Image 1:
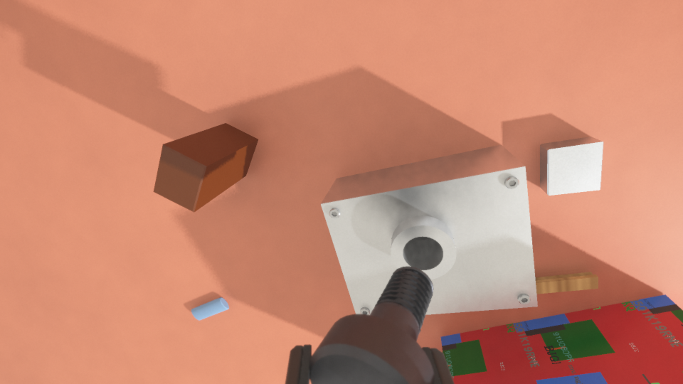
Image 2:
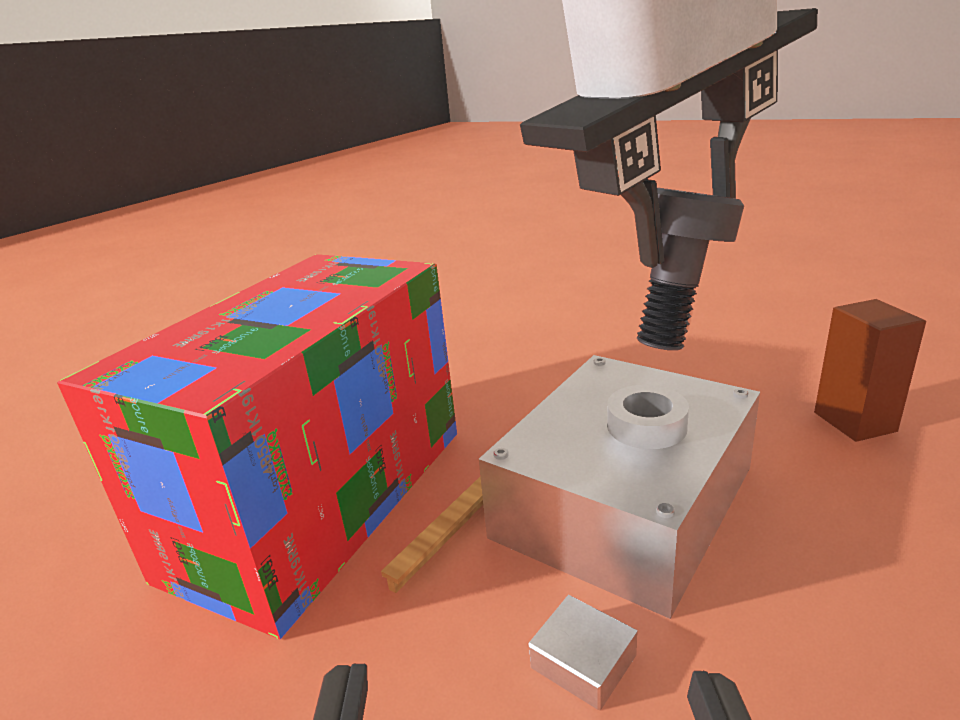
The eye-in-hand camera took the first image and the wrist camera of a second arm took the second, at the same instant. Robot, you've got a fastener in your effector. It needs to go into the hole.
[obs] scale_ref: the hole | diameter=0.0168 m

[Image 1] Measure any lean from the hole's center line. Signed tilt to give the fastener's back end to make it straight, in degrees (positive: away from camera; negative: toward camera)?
+3°
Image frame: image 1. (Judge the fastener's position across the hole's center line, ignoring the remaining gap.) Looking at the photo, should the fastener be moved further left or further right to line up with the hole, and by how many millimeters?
Further right, 5 mm
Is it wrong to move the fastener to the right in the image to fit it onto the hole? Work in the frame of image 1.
No
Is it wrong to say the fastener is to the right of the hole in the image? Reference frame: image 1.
Yes
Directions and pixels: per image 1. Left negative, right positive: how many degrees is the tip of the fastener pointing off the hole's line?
15°
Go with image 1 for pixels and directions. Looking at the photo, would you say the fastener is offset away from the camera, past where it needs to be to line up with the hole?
No
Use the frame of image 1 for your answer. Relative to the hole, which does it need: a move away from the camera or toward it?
away
